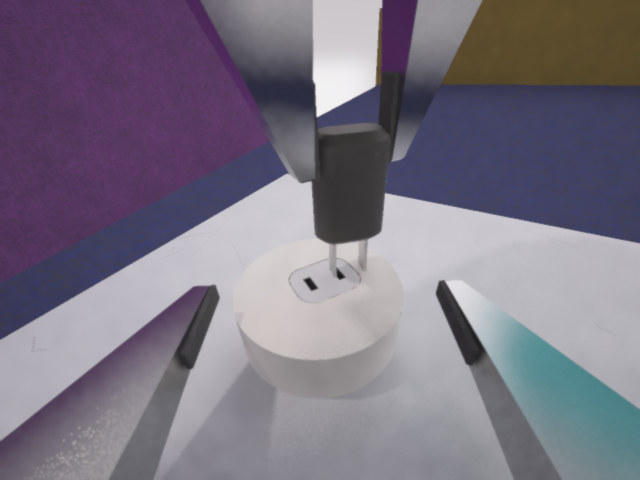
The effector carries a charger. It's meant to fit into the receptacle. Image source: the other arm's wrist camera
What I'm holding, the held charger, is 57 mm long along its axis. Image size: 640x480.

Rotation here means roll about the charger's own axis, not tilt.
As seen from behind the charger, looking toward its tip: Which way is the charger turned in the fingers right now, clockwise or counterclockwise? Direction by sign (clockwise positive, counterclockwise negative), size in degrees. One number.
15
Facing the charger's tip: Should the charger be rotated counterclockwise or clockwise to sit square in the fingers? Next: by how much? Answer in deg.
clockwise, 15°
